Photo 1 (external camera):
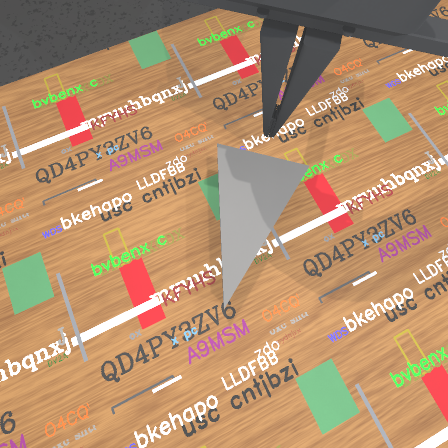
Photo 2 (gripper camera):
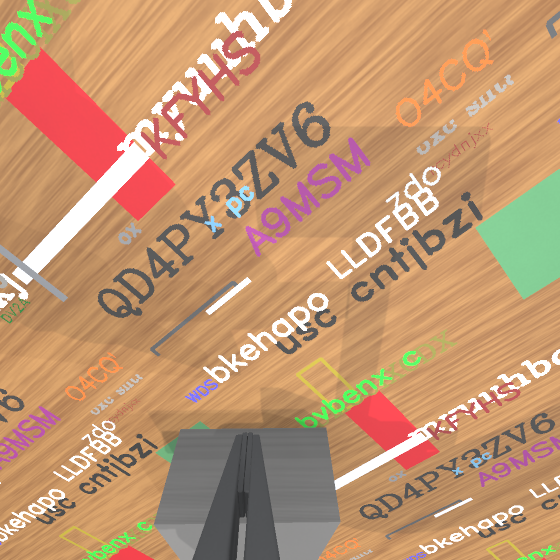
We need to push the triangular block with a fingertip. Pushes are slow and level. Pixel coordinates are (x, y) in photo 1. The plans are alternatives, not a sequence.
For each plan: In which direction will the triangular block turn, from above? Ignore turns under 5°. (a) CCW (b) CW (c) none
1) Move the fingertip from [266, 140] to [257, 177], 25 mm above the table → c
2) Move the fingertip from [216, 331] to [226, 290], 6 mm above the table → c
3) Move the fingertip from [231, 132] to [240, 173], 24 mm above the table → c
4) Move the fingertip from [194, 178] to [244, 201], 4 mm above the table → b
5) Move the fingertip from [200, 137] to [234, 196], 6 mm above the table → c
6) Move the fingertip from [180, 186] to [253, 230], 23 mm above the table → a
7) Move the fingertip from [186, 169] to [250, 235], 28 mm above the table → a
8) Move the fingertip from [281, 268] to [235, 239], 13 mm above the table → b
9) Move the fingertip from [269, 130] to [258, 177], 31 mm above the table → c
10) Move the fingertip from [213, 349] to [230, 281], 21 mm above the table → c
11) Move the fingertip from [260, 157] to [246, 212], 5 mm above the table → c
